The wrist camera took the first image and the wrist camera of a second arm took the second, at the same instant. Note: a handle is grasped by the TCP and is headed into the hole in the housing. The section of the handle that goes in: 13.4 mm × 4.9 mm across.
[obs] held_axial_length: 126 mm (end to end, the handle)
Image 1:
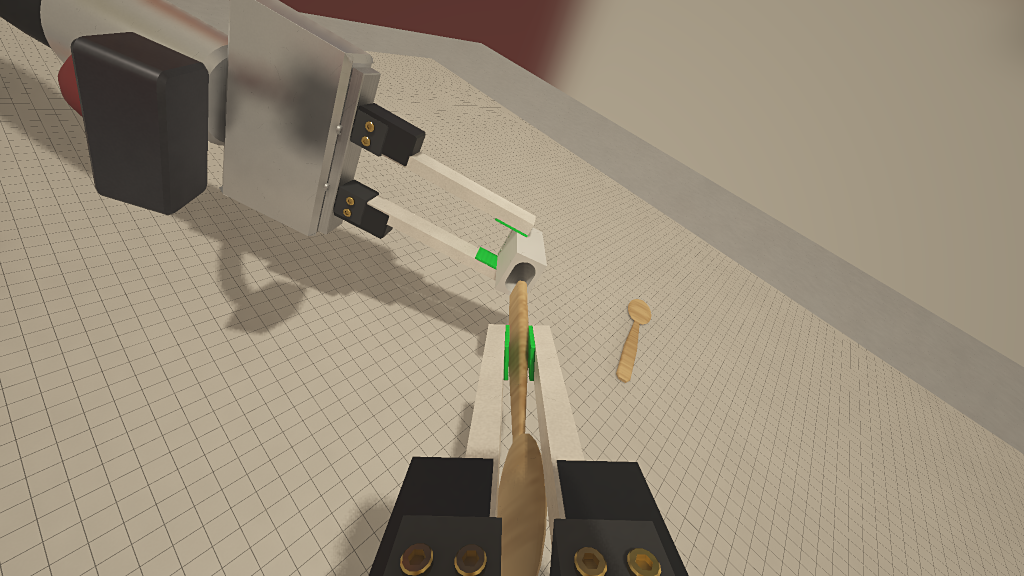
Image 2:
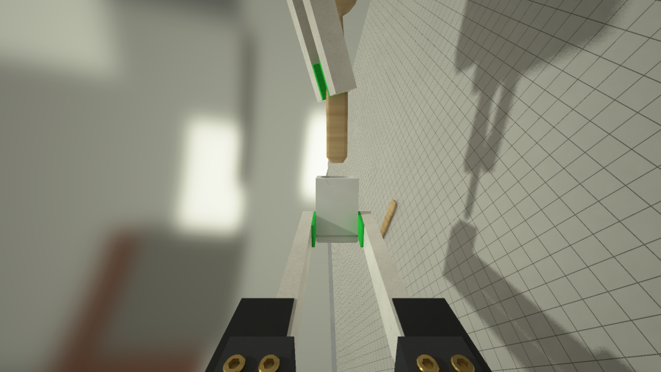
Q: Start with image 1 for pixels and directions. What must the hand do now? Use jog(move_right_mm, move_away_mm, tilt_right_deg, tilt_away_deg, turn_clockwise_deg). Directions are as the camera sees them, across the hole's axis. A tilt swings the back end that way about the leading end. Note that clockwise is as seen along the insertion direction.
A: jog(1.2, 0.8, 0, 0, 0)
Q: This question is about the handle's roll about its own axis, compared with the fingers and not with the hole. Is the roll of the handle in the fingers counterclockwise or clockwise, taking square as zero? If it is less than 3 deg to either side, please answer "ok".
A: clockwise
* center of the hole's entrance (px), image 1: (520, 278)
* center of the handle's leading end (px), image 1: (518, 286)
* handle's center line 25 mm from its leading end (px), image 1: (518, 317)
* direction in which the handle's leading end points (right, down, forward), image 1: [0.01, -0.58, 0.82]
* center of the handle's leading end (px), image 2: (336, 162)
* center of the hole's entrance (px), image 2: (336, 176)
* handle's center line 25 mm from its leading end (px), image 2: (336, 122)
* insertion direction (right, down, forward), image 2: [0.00, 0.99, 0.14]
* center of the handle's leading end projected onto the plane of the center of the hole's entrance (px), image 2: (336, 177)
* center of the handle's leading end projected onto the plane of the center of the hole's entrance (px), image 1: (518, 276)
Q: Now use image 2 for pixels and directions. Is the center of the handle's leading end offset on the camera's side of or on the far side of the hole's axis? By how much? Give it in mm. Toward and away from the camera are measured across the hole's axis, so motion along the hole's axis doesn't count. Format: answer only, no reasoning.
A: 1.5 mm to the camera's side
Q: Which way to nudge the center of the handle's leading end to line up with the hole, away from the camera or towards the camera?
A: away
